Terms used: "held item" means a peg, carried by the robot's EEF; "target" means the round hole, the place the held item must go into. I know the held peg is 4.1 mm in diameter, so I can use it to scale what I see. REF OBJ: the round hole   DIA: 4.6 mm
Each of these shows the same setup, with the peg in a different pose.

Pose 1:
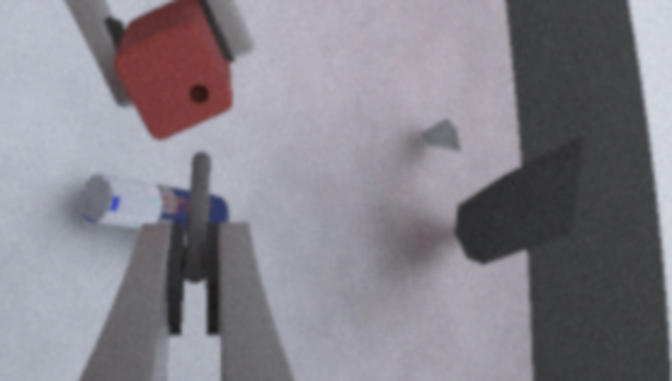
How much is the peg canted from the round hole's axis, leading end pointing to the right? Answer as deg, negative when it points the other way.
1

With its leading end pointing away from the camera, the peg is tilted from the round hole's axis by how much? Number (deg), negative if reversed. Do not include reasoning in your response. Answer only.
-4

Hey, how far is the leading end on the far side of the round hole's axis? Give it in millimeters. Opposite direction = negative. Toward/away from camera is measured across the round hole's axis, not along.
10.4
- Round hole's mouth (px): [198, 94]

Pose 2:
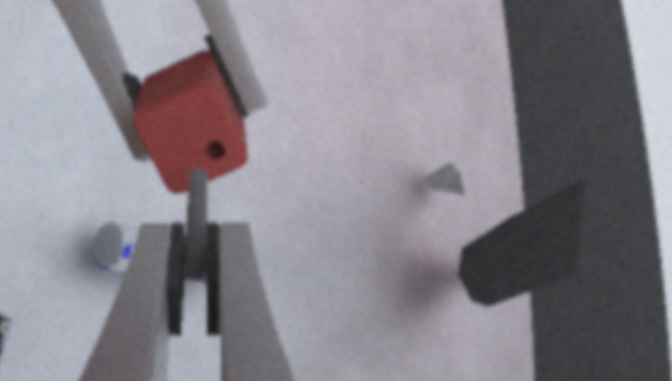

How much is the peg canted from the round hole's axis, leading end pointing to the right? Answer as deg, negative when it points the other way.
0

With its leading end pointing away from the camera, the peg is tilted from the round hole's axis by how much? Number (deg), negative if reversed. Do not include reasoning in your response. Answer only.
0

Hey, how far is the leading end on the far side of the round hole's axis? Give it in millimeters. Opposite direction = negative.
1.0
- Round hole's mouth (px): [215, 150]

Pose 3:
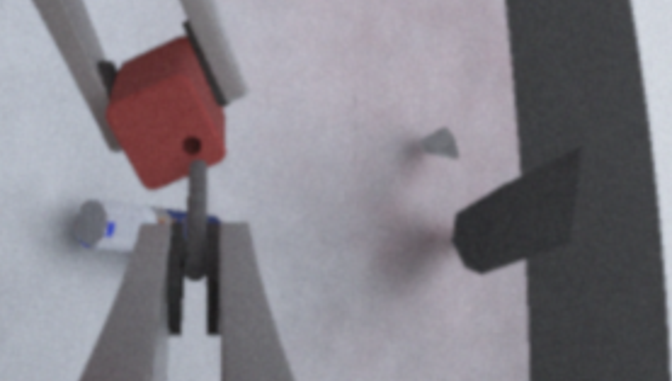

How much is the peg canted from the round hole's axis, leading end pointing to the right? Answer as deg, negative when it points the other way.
0

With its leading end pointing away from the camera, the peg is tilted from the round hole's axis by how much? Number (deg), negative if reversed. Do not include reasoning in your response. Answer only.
0

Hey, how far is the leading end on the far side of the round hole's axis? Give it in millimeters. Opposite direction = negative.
2.1
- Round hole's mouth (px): [191, 146]

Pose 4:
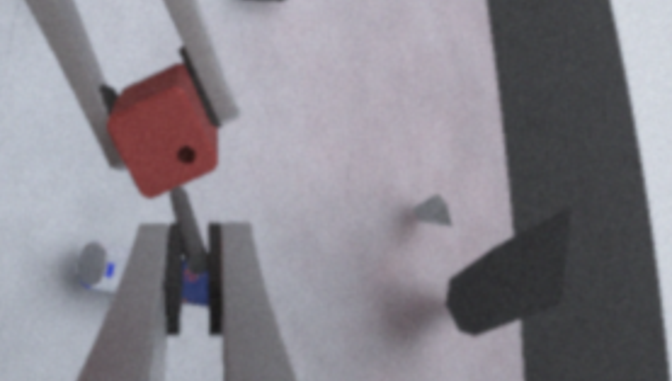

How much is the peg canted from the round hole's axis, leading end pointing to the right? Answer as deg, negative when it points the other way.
-6

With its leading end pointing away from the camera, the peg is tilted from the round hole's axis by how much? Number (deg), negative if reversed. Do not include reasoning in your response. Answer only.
4

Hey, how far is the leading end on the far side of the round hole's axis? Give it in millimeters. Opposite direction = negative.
2.8
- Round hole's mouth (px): [186, 155]

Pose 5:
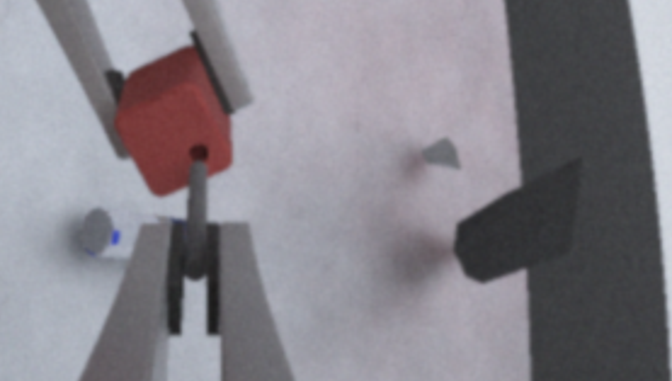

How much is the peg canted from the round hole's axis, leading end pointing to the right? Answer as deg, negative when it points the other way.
0

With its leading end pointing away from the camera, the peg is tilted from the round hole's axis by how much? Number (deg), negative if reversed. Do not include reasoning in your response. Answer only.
0

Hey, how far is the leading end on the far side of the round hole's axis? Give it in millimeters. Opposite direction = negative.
0.0
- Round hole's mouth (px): [199, 153]

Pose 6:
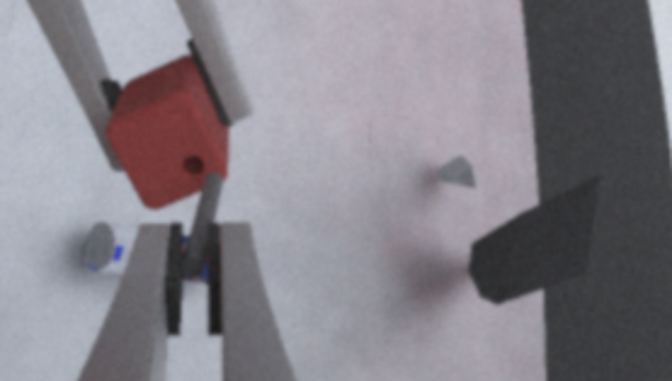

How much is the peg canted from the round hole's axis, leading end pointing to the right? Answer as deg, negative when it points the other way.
4

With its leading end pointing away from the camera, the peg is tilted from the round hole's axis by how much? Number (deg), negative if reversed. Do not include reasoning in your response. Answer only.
2

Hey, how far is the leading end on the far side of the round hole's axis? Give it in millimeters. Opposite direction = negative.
2.0
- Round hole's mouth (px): [193, 165]

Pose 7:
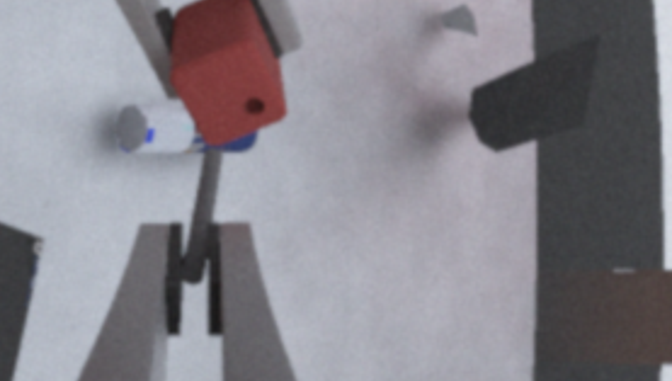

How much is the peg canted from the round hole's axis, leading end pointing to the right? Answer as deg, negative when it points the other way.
5

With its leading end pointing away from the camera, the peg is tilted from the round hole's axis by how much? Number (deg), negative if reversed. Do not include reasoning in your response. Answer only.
7

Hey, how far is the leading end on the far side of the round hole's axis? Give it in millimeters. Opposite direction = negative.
1.7
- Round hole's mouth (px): [254, 107]

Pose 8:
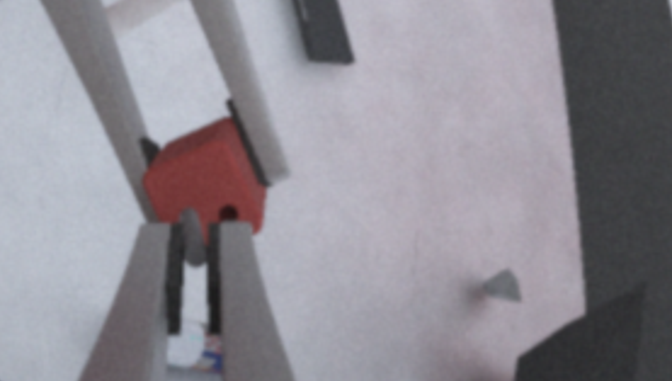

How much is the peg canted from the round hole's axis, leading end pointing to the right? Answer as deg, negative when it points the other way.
-6

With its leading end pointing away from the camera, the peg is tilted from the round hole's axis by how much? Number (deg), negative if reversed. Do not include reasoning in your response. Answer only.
9

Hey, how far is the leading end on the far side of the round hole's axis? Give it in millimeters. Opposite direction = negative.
3.0
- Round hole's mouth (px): [228, 215]
